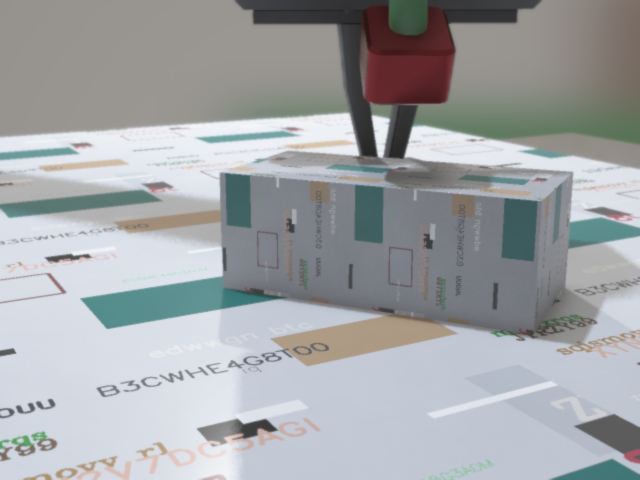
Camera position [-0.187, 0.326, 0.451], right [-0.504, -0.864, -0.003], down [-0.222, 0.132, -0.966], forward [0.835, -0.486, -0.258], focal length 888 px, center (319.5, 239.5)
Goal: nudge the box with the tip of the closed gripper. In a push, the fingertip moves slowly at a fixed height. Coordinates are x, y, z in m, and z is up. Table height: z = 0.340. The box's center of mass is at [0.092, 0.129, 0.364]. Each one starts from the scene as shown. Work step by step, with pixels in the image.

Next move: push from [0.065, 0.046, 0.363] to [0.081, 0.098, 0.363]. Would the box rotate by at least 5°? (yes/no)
Center of mass: [394, 230]
Path: [597, 221] to [474, 228]
Looking along the push, its line passes 0.001 m left of the center of mass.
The fingertip meets that side 52° from head-on, so it slides along it, and the force ends up left of the center of mass.
That turns it clockwise.
Answer: yes

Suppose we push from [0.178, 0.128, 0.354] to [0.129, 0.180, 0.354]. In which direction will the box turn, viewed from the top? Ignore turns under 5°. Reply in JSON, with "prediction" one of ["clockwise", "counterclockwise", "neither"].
Center of mass: [394, 230]
Path: [293, 212] to [239, 251]
Looking along the push, its line passes 0.062 m right of the center of mass.
Pushing on the right turns it counterclockwise.
Answer: {"prediction": "counterclockwise"}

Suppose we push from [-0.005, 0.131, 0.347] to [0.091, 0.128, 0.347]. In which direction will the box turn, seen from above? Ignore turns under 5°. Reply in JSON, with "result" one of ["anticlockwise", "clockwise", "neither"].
Center of mass: [394, 230]
Path: [570, 351] to [398, 272]
Looking along the push, its line passes 0.001 m right of the center of mass.
The fingertip meets that side 54° from head-on, so it slides along it, and the force ends up right of the center of mass.
That turns it counterclockwise.
Answer: {"result": "anticlockwise"}

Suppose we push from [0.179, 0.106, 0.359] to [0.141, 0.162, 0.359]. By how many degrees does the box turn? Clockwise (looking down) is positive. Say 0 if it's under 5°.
Center of mass: [394, 230]
Path: [331, 196] to [264, 227]
Looking along the push, its line passes 0.059 m right of the center of mass.
Pushing on the right turns it counterclockwise.
Answer: -24
